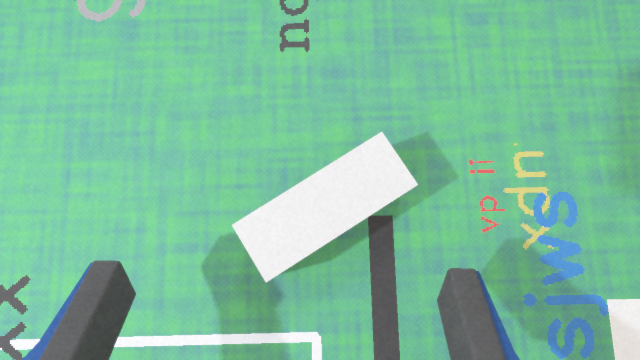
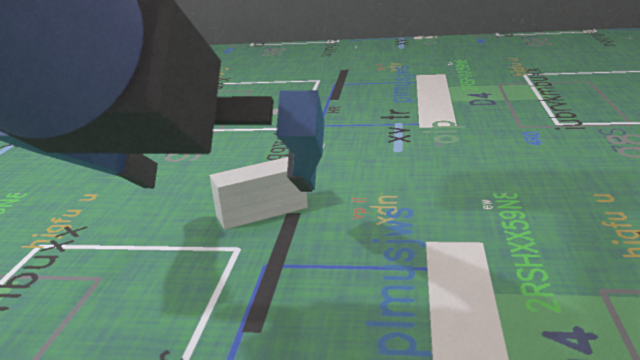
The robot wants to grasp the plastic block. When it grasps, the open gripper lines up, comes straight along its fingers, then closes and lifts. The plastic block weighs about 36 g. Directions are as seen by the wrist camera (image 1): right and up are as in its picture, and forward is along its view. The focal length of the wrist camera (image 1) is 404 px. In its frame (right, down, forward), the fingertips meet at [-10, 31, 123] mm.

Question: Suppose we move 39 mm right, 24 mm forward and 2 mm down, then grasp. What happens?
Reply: A finger hits the plastic block on the way in.

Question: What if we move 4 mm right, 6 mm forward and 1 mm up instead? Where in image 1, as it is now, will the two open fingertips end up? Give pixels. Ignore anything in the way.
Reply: [151, 271] and [448, 278]

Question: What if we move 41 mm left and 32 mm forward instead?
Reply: [61, 257] and [309, 263]
